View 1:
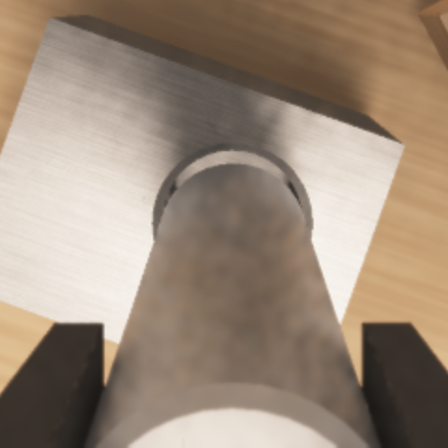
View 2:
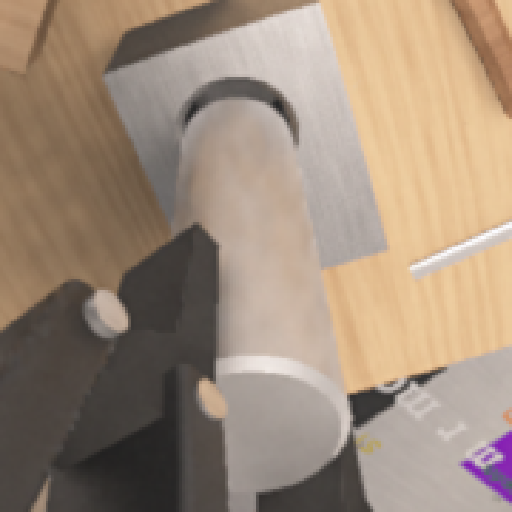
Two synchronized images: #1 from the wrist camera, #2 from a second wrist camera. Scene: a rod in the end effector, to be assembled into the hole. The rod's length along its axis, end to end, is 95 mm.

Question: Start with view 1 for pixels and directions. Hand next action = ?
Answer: It's lined up and straight, so push it straight in.
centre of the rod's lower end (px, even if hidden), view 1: [233, 234]
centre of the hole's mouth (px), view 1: [232, 223]
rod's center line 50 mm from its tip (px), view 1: [232, 339]
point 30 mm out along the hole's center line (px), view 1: [232, 271]
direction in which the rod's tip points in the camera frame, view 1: [0.00, -0.01, 1.00]
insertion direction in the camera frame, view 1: [0.00, -0.01, 1.00]
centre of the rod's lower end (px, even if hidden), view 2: [237, 148]
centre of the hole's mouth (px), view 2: [236, 135]
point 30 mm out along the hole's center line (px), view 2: [239, 188]
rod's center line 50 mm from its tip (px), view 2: [242, 258]
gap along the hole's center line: 0.83 cm
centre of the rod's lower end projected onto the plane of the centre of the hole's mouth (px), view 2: [236, 135]
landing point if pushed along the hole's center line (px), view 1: [233, 223]

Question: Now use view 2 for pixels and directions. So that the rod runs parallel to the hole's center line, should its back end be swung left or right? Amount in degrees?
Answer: 0 degrees
